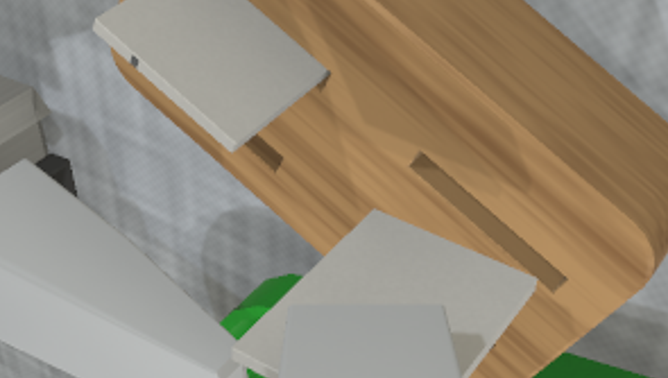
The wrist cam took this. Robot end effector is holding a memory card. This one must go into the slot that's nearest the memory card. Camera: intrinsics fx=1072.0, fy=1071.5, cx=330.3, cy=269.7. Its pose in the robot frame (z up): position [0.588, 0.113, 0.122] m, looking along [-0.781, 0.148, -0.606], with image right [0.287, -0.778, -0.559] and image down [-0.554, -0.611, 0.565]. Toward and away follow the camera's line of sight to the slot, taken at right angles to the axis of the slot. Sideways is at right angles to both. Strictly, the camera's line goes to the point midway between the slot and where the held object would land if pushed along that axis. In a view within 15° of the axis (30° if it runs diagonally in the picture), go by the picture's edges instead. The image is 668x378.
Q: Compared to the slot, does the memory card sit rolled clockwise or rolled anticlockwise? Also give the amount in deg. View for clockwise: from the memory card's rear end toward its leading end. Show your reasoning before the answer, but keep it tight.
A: Across its leading end, its midline runs from (374, 213) to (536, 283)
Matched to the slot, that would run from (384, 187) to (522, 309)
So it's rolled about 25° anticlockwise
Final answer: Anticlockwise, 25 degrees
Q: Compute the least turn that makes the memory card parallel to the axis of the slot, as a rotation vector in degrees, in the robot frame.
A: [0, -3, 0]
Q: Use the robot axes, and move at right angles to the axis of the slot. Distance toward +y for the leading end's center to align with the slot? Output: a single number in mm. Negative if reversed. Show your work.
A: Move to the right ≈ 1.1 mm, along [-0.09, -1.00, 0.00]
Move further from the camera ≈ -0.9 mm, along [-1.00, 0.09, 0.00]
y: 1.1 × -1.0 + -0.9 × 0.09 = -1.2 mm
Final answer: -1.2
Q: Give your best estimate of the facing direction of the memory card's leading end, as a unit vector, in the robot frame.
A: [-0.05, 0.00, -1.00]
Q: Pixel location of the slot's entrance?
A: (486, 222)
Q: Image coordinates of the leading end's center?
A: (452, 247)
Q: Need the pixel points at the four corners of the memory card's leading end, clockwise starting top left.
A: (374, 207), (538, 277), (535, 289), (373, 219)
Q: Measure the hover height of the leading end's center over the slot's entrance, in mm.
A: 6.6 mm
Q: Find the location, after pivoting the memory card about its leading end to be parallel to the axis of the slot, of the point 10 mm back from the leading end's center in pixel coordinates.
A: (413, 292)
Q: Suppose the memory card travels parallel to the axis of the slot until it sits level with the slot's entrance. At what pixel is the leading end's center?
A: (476, 220)
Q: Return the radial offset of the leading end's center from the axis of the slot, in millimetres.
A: 1.4 mm
